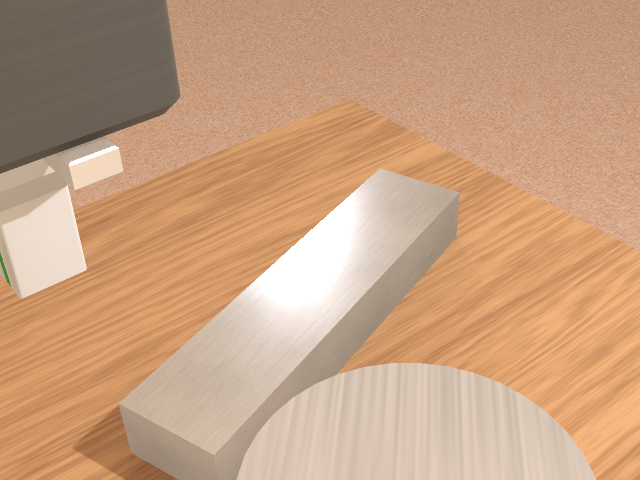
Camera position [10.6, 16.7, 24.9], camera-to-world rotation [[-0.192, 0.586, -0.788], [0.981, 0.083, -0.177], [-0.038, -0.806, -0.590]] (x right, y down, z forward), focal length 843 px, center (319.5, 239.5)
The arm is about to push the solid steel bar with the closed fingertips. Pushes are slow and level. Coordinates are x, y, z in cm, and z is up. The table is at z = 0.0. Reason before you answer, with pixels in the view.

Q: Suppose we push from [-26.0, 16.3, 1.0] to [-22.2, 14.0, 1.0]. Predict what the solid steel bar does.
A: Center of mass: [315, 306]
Path: [467, 197] to [414, 237]
The line of the push goes through the center of mass.
That leaves almost no lever to turn it.
Answer: It slides along with almost no turn.
